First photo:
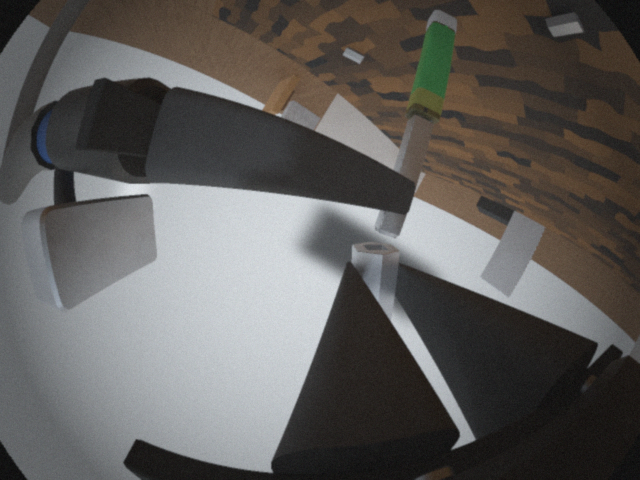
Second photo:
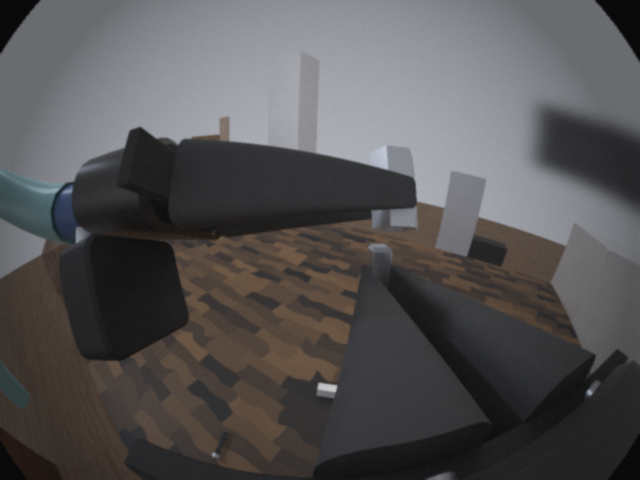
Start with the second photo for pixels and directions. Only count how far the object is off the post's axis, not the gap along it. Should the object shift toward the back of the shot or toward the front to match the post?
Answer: Toward the front

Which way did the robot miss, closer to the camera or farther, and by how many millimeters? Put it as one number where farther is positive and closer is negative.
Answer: +2.5 mm

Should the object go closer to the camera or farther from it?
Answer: Closer

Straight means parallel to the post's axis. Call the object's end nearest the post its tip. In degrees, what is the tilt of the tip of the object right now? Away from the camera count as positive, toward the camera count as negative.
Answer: -17°

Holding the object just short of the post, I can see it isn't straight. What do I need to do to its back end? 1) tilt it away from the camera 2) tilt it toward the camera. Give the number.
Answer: 2

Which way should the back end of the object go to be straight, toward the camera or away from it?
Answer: Toward the camera, by 17°.

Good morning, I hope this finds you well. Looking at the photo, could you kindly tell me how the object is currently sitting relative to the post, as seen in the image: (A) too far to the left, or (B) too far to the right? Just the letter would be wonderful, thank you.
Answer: B

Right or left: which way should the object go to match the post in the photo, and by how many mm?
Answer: Left, 6.6 mm

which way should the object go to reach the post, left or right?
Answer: left

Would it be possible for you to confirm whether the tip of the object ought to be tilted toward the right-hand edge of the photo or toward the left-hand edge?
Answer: It ought to be tilted toward the left-hand edge.

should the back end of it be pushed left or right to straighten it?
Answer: right

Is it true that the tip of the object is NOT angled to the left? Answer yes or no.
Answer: yes
